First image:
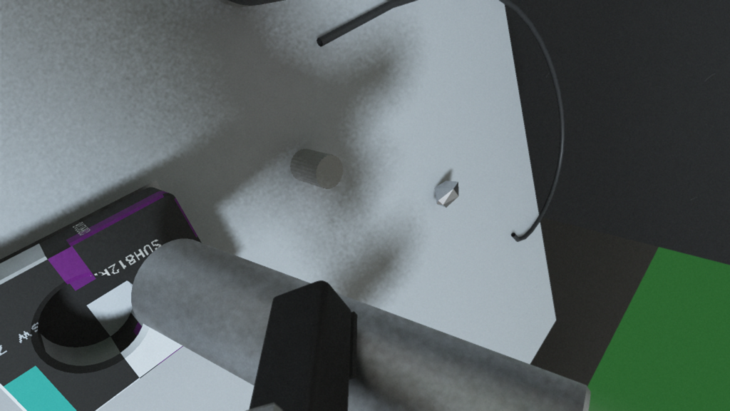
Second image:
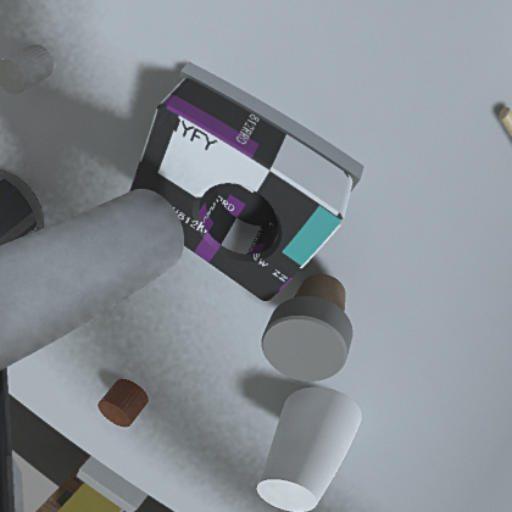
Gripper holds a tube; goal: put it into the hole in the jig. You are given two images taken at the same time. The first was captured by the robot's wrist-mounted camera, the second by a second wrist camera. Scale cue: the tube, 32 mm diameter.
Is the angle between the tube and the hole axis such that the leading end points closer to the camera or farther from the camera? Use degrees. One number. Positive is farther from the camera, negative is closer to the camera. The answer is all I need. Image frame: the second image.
13
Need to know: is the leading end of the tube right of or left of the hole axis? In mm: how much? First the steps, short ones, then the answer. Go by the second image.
Leading end at (147, 231), hole at (235, 223)
Gap along the axis ≈ 22.2 mm
Pushed straight in, it lands at (175, 195)
Its miss has a component of 65.8 px left
Scale that way ≈ 2.55 px/mm
Offset = 65.8 / 2.55 = 25.8 mm
Final answer: 25.8 mm left
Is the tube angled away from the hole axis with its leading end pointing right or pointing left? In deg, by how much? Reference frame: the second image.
14° right
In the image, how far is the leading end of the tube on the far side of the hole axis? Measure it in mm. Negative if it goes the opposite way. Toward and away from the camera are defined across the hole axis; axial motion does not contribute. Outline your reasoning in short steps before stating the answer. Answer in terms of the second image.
The second image: leading end at (147, 231), hole at (235, 223)
The first image: leading end at (175, 283), hole at (96, 322)
Let g be the gap along the axis, d the offset away from the second image's camera, and s the offset to the right in the second image
s ≈ -25.8 mm
In the second image it looks 18.7 mm out along the axis: 0.72 g + 0.69 d + 0.07 s = 18.7
In the first image it looks 1.1 mm out along the axis: 0.39 g - 0.92 d + 0.05 s = 1.1
Solving: g = 22.0 mm, d = 6.7 mm
Final answer: 6.7
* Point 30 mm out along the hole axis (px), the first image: (115, 354)
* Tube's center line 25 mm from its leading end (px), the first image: (225, 306)
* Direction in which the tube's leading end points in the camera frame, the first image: [-0.85, -0.21, 0.48]
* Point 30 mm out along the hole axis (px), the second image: (201, 280)
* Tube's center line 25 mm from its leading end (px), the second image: (101, 256)
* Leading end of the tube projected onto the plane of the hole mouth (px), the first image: (156, 267)
